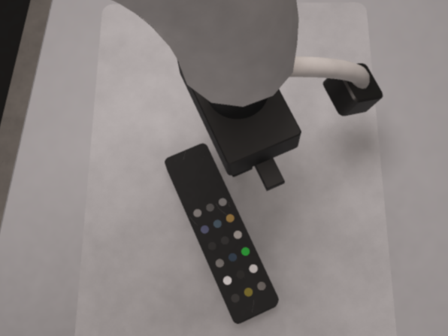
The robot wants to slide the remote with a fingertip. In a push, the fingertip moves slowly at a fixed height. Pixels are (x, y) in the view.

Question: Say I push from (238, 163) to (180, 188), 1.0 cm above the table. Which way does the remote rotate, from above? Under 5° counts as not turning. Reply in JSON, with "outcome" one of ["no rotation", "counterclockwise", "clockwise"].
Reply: {"outcome": "counterclockwise"}
